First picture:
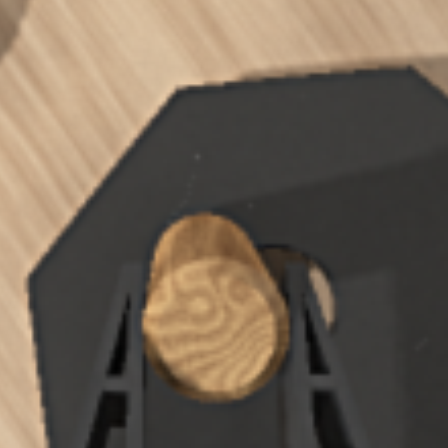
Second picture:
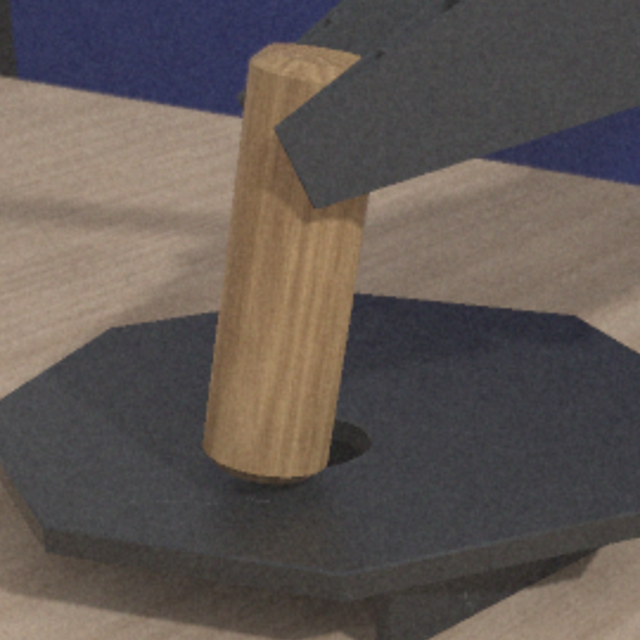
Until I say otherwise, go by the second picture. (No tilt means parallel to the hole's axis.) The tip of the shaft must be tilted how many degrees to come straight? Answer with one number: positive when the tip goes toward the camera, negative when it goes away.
-2°
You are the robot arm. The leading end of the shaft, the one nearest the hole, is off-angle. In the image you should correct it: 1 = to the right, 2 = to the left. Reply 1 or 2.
1
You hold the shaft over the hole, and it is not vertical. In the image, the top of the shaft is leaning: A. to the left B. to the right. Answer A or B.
B
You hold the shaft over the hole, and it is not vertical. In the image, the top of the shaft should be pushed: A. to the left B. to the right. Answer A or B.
A
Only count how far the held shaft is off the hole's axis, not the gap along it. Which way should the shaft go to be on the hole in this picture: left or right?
right
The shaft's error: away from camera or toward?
Toward the camera.
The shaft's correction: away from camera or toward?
Away from the camera.
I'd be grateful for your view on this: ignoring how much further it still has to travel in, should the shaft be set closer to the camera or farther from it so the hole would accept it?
farther
